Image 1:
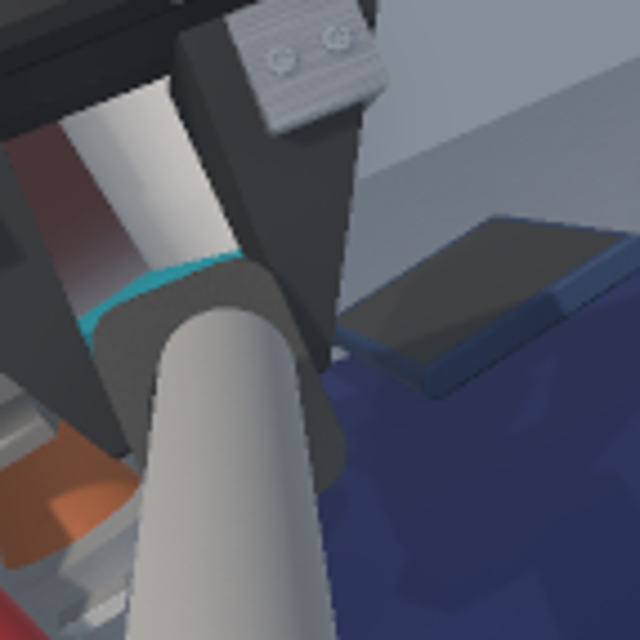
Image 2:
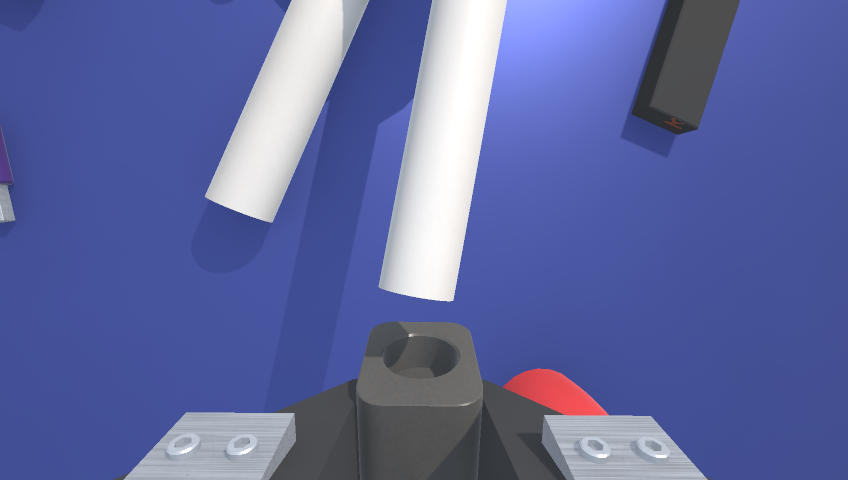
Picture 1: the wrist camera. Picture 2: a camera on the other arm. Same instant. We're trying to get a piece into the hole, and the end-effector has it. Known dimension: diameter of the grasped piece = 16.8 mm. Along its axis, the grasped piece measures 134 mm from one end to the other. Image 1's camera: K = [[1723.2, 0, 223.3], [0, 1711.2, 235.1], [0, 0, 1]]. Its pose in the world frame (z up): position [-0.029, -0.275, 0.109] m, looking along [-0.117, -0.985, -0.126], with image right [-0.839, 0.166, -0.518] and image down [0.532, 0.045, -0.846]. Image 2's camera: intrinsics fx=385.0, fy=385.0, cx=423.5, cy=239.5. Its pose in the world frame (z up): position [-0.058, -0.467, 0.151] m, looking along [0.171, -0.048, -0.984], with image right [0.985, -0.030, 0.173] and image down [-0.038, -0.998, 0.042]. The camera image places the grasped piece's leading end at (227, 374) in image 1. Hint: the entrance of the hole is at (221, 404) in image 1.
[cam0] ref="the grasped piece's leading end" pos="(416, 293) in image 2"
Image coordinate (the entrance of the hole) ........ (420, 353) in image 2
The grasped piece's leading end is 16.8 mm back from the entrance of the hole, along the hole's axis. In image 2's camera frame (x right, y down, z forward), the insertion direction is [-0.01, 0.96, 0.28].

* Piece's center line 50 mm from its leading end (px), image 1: (229, 524)
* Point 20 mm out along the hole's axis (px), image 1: (227, 393)

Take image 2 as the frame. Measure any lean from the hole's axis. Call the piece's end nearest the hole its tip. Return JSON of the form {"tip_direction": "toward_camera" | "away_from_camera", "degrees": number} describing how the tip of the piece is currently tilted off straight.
{"tip_direction": "toward_camera", "degrees": 18.7}

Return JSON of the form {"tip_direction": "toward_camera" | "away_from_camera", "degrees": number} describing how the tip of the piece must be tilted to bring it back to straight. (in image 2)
{"tip_direction": "away_from_camera", "degrees": 18.7}
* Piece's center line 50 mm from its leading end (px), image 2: (455, 75)
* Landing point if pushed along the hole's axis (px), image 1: (222, 384)

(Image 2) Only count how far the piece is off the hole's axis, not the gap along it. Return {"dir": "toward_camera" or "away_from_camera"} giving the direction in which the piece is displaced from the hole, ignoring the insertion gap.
{"dir": "toward_camera"}

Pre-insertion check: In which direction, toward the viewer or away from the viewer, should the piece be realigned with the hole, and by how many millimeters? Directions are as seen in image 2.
Away from the viewer, 2 mm
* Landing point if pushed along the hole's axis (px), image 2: (415, 359)
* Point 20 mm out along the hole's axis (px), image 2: (421, 275)

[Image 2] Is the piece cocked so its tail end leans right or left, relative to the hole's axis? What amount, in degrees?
Right, 9.9°

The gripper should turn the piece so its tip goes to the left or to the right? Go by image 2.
So the tip goes to the right.
